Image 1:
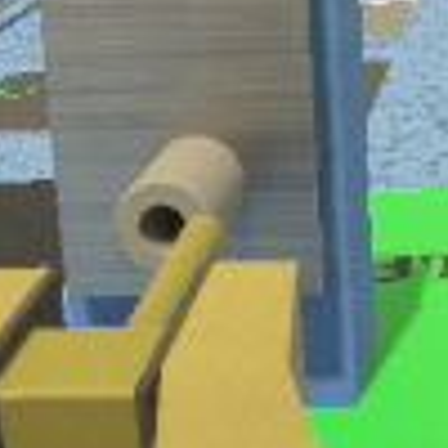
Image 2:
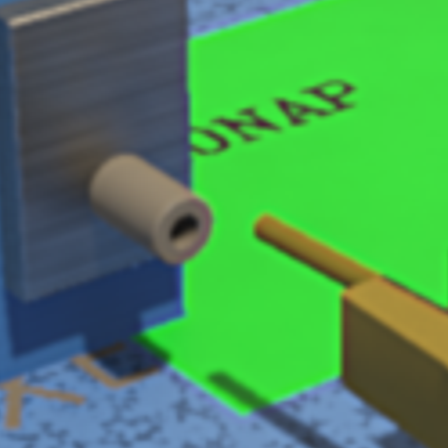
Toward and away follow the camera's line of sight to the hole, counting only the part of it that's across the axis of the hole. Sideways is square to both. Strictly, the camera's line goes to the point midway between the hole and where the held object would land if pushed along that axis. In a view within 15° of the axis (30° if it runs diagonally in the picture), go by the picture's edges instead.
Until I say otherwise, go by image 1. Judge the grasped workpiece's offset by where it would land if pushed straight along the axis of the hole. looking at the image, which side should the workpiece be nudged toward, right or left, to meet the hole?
left
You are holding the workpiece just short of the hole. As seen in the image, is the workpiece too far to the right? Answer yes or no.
Yes
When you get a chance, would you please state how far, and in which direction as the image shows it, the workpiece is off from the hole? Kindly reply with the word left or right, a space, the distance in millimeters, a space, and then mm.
right 7 mm
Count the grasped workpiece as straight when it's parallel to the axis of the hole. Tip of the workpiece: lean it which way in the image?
Right
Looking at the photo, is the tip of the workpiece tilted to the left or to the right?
To the left.
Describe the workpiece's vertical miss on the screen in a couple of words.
Too far up
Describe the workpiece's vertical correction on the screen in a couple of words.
Move it down
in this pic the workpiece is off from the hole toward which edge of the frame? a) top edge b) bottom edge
a
